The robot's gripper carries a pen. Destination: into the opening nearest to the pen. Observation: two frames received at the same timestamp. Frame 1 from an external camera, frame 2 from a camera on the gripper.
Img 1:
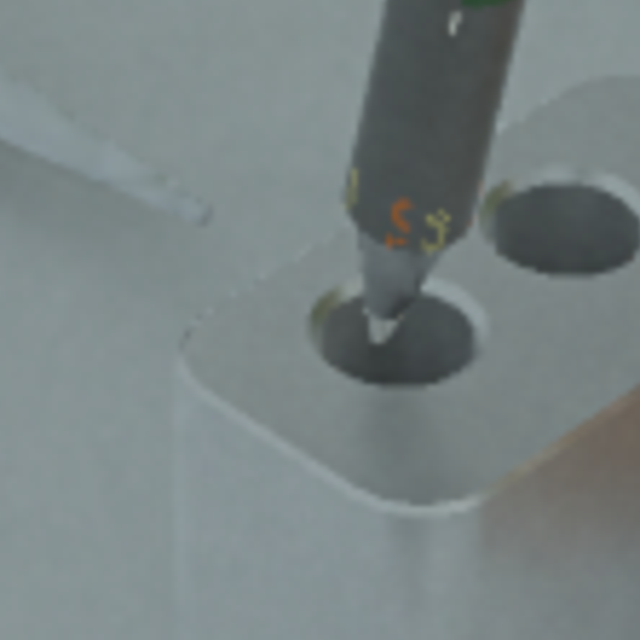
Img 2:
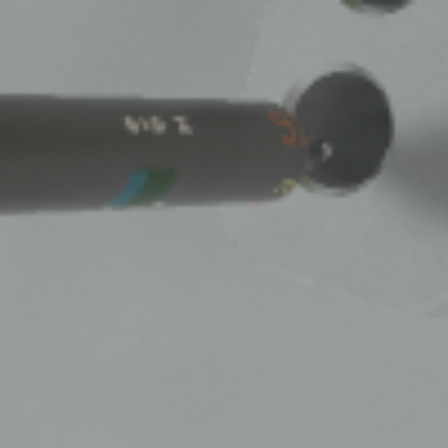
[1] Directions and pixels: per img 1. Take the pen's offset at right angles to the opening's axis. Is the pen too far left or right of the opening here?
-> left
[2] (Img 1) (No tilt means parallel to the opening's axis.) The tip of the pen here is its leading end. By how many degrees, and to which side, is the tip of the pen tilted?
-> 8° to the left
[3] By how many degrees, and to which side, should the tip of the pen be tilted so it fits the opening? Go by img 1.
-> 8° to the right
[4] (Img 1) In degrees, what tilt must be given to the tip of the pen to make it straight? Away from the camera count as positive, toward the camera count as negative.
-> -9°
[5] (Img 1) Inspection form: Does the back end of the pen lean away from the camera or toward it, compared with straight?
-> The back end leans 9° toward the camera.
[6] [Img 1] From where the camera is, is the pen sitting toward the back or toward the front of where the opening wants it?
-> front
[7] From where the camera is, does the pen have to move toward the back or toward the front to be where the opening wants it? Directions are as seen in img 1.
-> back
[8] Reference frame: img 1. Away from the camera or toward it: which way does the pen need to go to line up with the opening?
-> away
